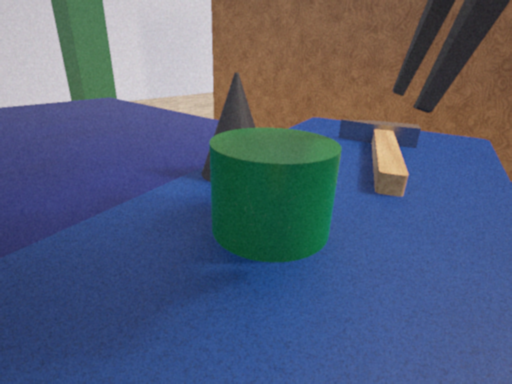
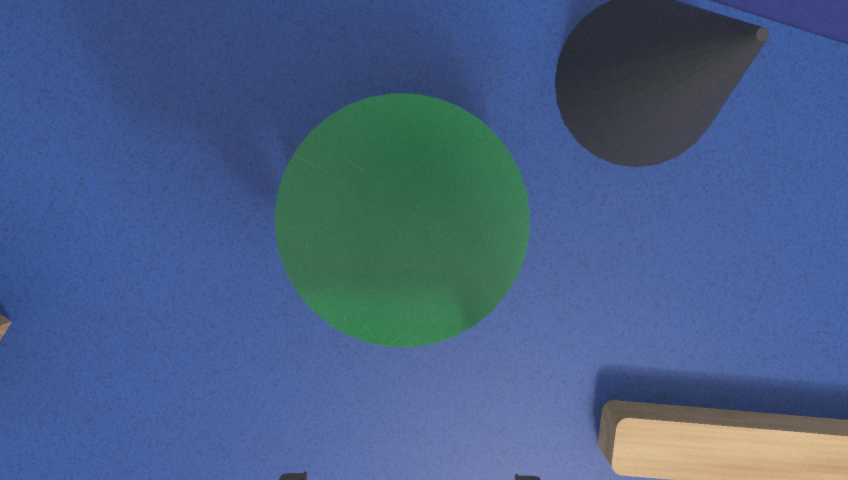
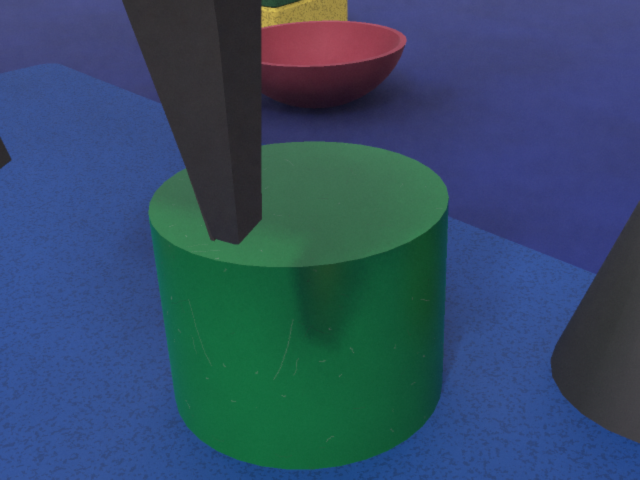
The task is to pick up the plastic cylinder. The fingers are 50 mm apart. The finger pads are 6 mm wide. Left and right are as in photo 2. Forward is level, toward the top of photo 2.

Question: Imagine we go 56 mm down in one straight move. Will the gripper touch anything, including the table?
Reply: No
